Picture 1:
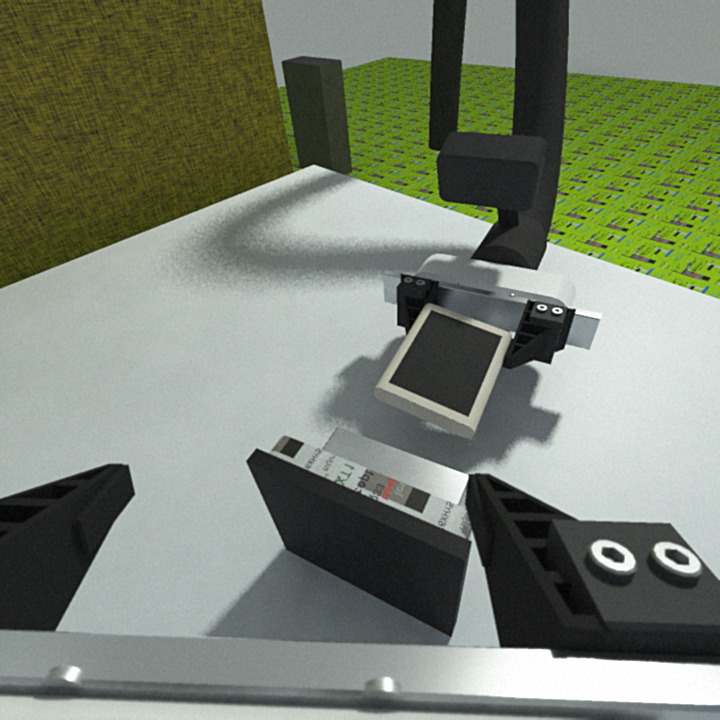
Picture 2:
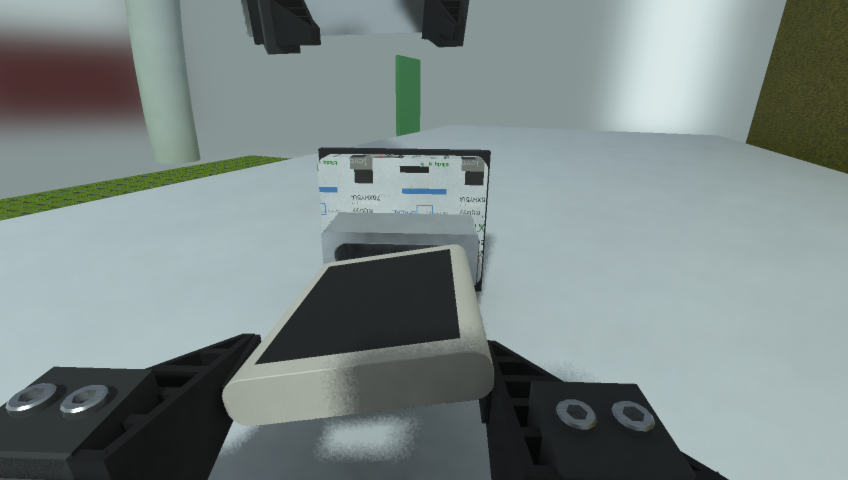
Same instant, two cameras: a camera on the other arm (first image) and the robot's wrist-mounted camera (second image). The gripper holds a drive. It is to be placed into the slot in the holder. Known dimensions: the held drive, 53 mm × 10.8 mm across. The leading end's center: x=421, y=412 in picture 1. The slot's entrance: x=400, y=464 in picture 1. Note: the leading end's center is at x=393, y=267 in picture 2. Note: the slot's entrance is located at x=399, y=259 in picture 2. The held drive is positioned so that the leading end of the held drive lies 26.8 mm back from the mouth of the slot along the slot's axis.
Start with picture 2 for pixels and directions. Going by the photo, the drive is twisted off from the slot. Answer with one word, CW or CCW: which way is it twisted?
CCW
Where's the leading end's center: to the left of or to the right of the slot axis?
Left
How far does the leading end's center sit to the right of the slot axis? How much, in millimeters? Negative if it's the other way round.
-1.8
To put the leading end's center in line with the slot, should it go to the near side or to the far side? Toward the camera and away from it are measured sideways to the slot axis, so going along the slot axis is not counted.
Far side
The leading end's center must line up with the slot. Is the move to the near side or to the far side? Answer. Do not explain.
Far side
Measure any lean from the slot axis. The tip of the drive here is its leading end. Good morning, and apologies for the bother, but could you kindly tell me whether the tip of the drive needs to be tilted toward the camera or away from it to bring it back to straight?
Toward
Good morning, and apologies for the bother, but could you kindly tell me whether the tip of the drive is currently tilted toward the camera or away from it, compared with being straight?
Away
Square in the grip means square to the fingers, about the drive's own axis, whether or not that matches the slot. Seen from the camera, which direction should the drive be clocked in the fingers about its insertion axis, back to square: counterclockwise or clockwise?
clockwise
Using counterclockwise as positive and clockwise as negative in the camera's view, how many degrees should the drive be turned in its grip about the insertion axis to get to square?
-10°
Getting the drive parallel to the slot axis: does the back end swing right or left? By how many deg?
Right, 1 degree
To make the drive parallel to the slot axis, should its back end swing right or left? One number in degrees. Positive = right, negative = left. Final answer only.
+1
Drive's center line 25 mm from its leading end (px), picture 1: x=439, y=377
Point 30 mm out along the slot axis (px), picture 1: x=424, y=419
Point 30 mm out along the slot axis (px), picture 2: x=392, y=292
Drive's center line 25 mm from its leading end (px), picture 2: x=384, y=296
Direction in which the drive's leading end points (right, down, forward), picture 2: [0.03, -0.27, 0.96]
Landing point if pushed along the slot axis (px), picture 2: x=399, y=241
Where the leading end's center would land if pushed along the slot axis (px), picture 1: x=399, y=454
